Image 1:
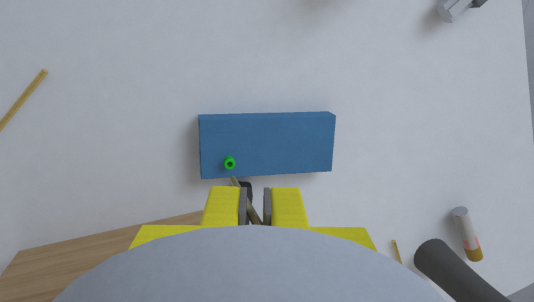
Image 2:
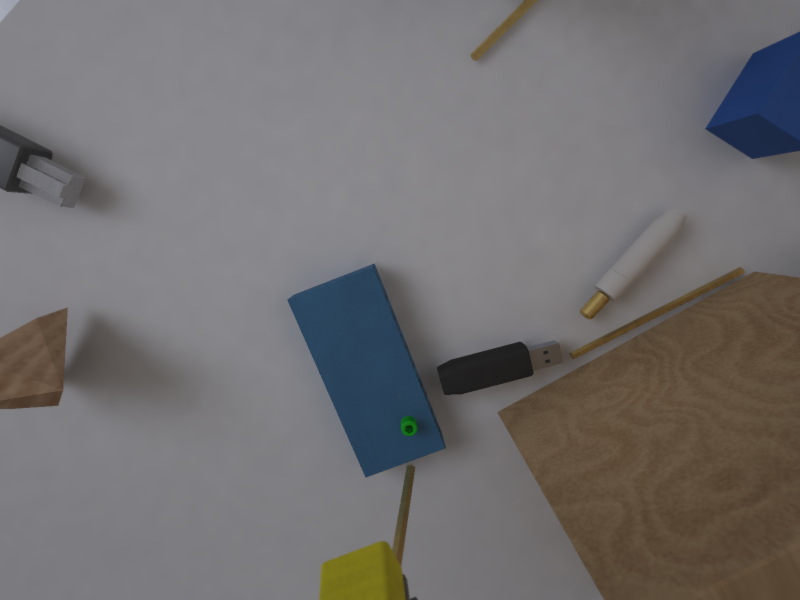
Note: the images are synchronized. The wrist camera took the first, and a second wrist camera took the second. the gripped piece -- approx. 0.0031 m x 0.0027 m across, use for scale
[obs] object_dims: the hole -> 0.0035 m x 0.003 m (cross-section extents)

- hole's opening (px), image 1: [229, 164]
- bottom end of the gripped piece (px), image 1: [232, 178]
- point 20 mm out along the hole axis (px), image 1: [235, 178]
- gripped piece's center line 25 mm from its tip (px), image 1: [240, 192]
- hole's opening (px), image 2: [409, 429]
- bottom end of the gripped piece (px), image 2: [410, 468]
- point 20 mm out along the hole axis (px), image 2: [412, 458]
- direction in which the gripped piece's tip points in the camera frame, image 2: [0.12, -0.23, 0.97]
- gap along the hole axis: 22 mm
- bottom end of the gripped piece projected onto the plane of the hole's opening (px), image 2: [407, 434]
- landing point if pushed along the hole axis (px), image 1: [226, 162]
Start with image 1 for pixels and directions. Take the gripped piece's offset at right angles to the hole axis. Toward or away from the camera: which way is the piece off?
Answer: Toward the camera
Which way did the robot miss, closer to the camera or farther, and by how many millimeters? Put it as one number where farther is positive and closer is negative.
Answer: -2 mm
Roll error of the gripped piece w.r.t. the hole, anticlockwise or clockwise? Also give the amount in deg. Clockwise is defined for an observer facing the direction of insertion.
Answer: Hard to tell from this view: somewhere between 23° clockwise and 6° anticlockwise. I'd look again from closer, or from another side.
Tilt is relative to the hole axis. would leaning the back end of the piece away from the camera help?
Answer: yes
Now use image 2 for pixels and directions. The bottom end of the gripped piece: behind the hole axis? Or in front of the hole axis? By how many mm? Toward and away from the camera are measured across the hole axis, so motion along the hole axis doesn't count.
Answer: 2 mm behind
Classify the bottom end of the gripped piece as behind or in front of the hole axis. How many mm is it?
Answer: 2 mm behind
